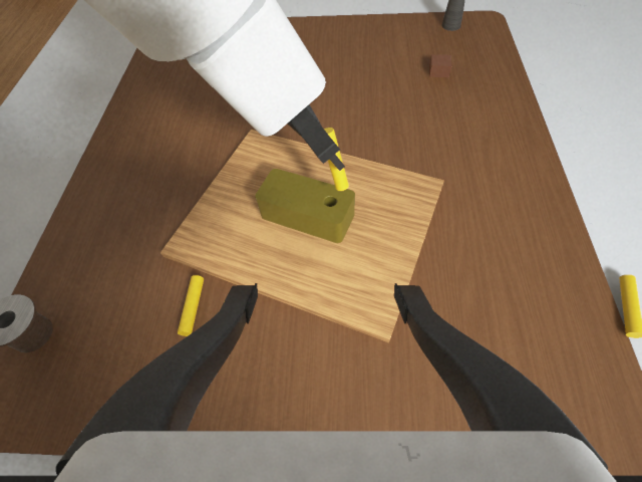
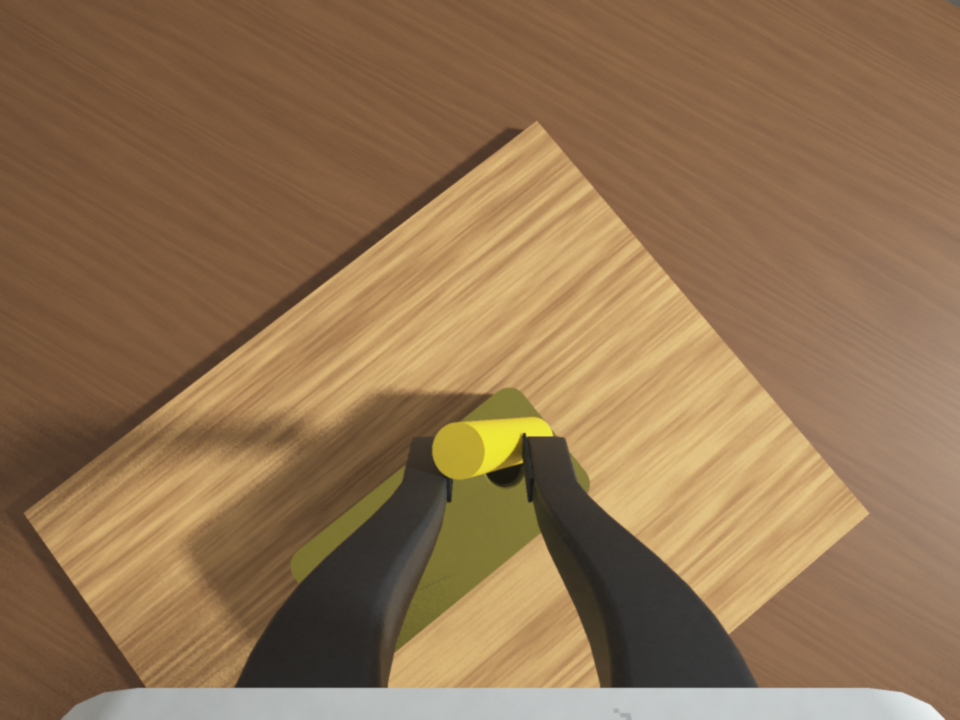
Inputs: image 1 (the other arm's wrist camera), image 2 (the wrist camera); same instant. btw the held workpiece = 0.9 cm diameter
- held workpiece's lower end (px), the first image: [342, 186]
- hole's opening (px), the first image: [330, 201]
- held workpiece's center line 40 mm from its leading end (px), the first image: [327, 133]
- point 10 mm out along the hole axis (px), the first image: [329, 192]
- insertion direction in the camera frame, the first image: [0.05, 0.54, 0.84]
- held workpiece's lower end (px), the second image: [532, 437]
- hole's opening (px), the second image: [504, 467]
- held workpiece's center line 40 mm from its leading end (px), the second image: [461, 450]
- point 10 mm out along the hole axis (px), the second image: [505, 469]
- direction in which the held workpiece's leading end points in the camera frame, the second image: [0.35, 0.06, 0.93]
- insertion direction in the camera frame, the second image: [0.00, 0.12, 0.99]
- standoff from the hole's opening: 16.8 mm
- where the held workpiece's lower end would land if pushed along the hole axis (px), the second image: [527, 438]
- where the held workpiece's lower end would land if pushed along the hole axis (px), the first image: [342, 202]

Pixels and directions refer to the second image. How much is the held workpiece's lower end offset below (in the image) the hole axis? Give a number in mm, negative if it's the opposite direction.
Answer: -6.9

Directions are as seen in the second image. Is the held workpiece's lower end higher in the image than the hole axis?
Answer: yes

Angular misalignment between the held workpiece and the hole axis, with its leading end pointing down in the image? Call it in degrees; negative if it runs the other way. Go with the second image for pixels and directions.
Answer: -3

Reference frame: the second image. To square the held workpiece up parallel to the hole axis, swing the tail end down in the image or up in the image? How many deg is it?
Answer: up, 3°

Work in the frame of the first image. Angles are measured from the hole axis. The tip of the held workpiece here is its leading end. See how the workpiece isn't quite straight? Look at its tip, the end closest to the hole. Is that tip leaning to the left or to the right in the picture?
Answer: Right

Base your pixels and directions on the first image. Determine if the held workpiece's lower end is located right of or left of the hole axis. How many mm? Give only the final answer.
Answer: right, 8.7 mm

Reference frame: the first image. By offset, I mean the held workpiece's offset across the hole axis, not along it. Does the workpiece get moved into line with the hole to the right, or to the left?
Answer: left

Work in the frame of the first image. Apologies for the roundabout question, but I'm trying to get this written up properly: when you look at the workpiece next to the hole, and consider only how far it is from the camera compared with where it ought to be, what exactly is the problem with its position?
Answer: It's too close to the camera

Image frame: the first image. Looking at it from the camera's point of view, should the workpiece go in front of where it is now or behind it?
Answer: behind
